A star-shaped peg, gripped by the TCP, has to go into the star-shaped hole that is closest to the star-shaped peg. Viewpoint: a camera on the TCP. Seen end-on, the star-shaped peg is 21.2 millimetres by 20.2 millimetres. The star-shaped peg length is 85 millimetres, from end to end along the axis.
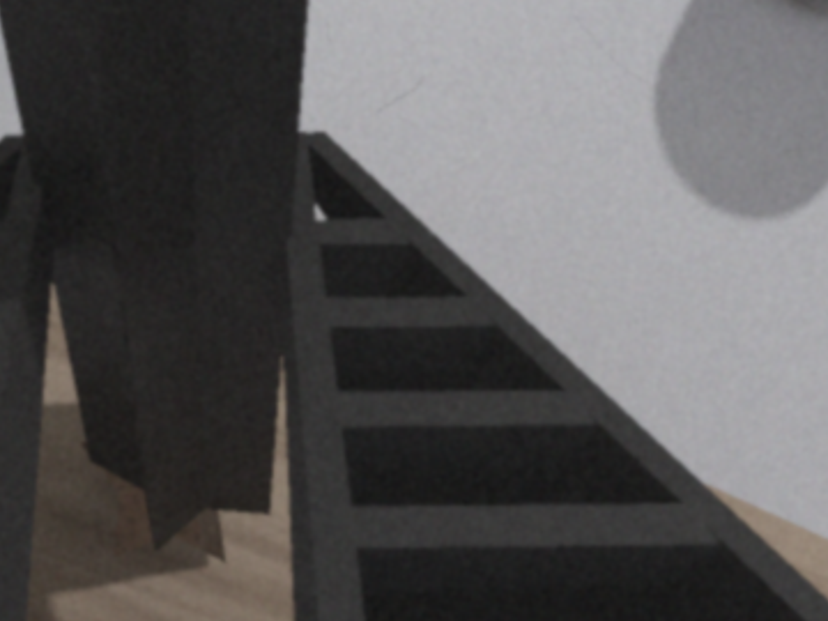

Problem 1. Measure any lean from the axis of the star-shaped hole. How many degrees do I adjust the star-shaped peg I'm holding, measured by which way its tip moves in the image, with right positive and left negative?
-23°
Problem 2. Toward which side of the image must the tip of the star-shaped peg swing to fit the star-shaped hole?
Left
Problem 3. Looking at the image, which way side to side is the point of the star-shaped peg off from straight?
Right
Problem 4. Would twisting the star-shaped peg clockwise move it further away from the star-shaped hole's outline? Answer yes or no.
No
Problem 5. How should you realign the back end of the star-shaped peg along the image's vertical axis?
Tilt it down
